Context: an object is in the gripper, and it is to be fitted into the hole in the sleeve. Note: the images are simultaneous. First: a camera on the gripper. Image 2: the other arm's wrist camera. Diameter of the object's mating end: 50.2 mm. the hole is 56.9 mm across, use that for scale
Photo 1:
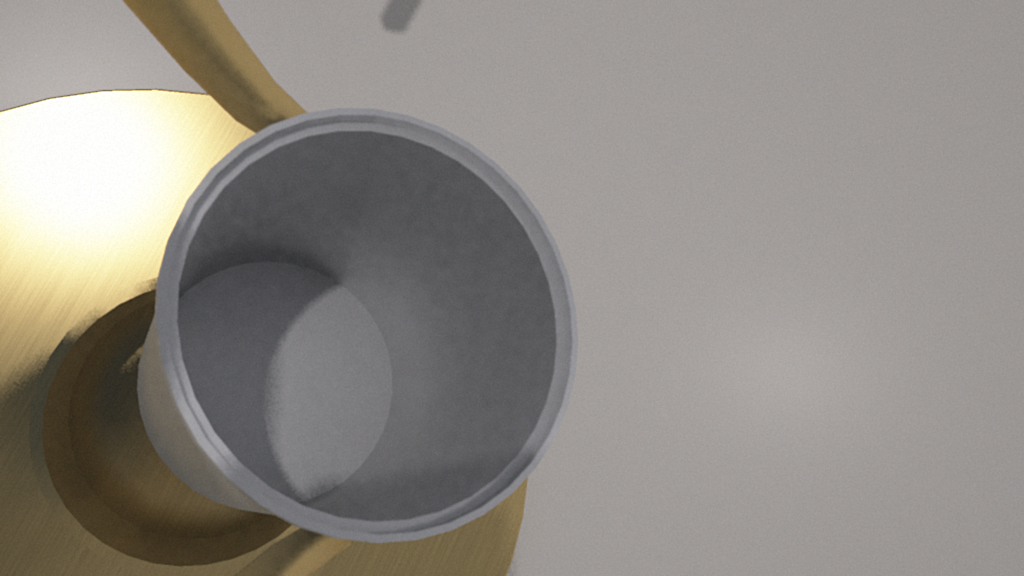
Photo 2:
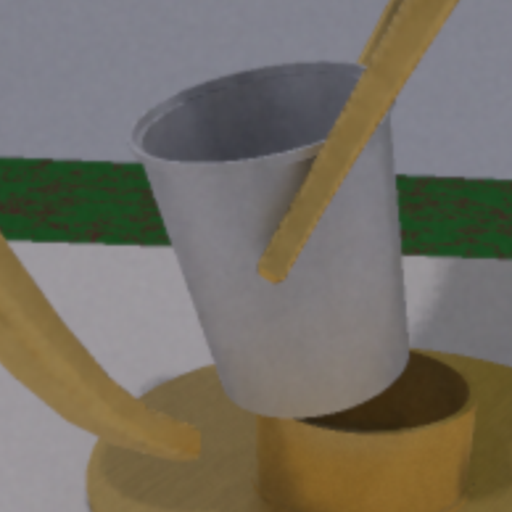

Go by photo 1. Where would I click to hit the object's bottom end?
(275, 380)
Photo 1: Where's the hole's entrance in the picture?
(200, 422)
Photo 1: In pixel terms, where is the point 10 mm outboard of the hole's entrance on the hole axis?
(198, 426)
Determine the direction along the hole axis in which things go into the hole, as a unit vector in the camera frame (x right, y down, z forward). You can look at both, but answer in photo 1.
[-0.31, 0.07, 0.95]
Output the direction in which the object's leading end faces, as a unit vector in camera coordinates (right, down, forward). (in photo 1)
[-0.49, 0.24, 0.84]
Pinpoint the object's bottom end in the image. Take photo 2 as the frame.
(314, 360)
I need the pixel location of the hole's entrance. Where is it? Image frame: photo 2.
(367, 383)
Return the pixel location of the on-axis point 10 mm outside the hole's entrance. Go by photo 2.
(369, 349)
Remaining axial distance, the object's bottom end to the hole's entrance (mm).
9.5 mm
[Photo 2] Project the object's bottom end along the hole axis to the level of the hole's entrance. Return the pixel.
(314, 393)
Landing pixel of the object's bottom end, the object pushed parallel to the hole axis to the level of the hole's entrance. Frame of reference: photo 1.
(273, 379)
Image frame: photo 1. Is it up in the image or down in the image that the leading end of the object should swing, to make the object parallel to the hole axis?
Up
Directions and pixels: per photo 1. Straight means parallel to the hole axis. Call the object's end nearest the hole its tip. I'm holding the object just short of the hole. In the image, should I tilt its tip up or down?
Up
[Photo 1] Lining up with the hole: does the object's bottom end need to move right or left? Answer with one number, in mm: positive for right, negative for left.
-14.1
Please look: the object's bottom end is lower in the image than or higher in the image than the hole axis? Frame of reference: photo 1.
Higher
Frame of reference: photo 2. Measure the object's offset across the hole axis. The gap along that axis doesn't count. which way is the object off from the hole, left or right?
left
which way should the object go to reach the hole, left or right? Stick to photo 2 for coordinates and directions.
right
